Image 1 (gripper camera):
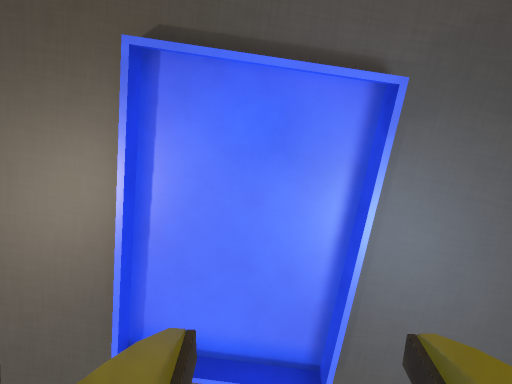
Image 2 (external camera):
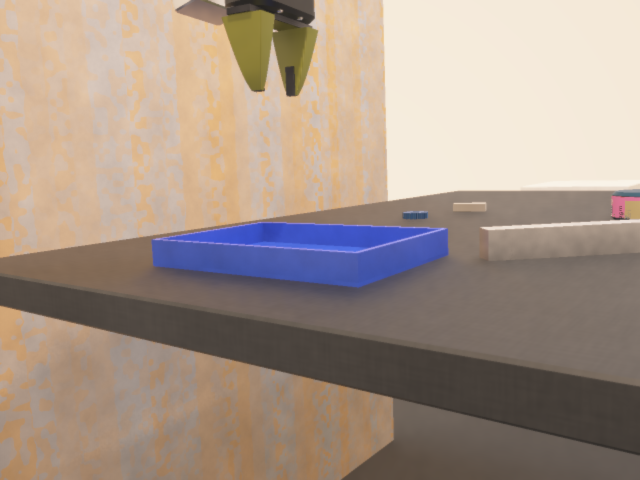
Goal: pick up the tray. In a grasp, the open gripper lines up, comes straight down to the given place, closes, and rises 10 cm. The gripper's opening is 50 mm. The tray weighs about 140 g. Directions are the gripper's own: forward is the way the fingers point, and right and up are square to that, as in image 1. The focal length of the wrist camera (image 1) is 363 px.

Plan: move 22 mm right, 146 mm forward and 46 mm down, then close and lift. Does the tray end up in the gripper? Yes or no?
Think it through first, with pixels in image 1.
Open fingertips: (270, 251) and (345, 253)
Their height above the table: 0 mm
Way in: a finger hits the tray at (357, 264).
Answer: No
